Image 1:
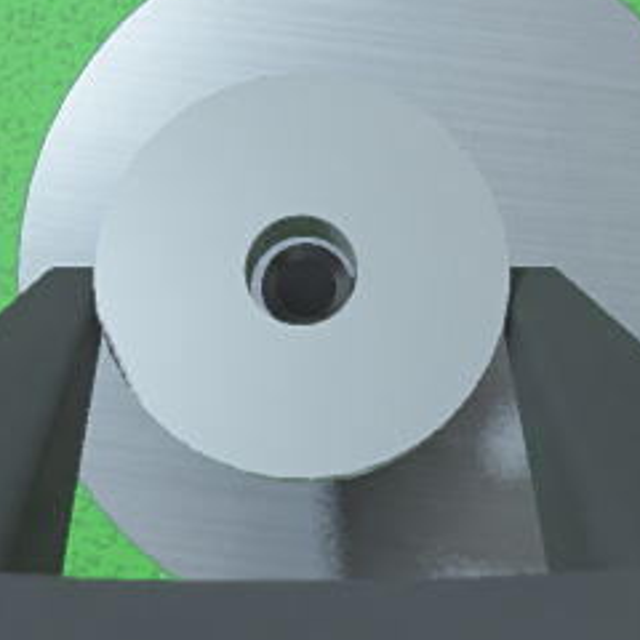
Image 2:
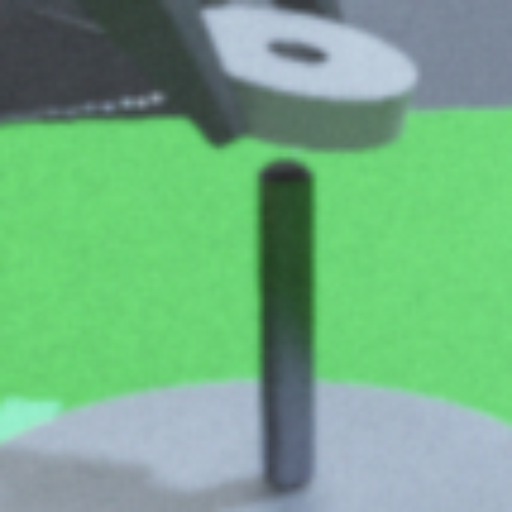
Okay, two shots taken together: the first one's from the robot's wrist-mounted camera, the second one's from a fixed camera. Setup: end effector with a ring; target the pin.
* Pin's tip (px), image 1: [306, 287]
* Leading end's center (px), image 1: [304, 288]
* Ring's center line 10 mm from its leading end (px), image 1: [301, 270]
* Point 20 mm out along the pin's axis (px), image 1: [306, 291]
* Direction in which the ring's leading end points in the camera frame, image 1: [-0.02, 0.37, 0.93]
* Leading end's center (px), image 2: [286, 106]
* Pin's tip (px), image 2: [285, 164]
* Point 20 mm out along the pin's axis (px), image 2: [284, 55]
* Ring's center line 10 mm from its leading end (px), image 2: [297, 53]
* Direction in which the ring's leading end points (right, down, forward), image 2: [-0.22, 0.92, 0.34]
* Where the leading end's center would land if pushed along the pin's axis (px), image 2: [286, 163]
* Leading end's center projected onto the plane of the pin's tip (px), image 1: [304, 286]
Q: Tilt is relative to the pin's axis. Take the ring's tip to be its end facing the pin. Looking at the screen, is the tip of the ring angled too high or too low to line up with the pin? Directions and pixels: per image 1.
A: Too low
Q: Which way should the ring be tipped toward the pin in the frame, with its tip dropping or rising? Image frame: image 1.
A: rising
